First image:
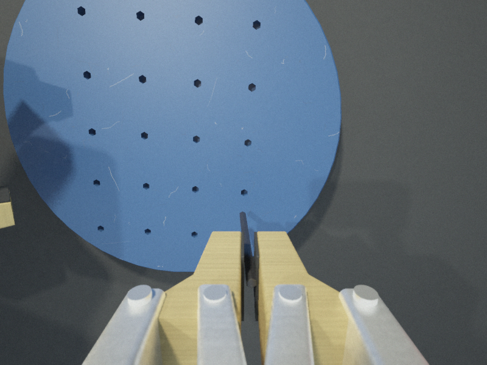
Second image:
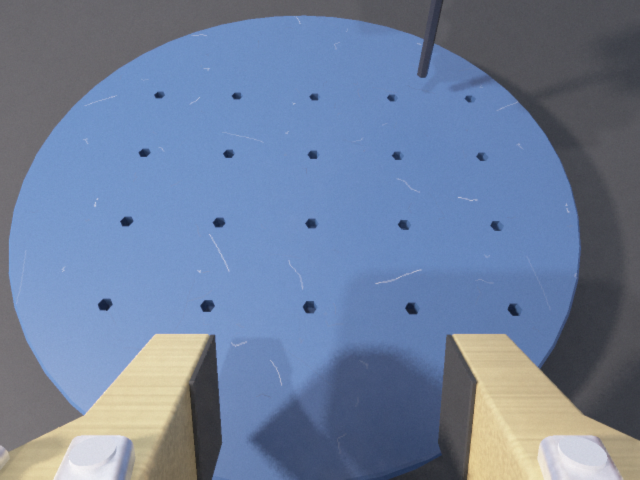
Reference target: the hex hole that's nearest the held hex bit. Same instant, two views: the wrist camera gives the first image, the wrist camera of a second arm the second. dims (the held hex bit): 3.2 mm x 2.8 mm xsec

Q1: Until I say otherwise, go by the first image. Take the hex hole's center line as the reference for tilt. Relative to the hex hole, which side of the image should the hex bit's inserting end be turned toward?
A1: Right
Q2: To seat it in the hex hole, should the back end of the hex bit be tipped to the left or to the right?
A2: left
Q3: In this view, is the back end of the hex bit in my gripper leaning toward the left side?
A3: No
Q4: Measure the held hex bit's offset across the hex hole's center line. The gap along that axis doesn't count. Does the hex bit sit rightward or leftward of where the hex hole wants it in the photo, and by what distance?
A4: Leftward, 1 mm
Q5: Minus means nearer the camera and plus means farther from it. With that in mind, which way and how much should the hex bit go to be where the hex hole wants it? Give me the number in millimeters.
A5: -7 mm
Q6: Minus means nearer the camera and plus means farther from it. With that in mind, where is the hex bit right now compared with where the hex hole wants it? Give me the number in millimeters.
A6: +7 mm
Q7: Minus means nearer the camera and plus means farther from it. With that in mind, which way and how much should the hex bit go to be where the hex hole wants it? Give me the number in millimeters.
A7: -7 mm
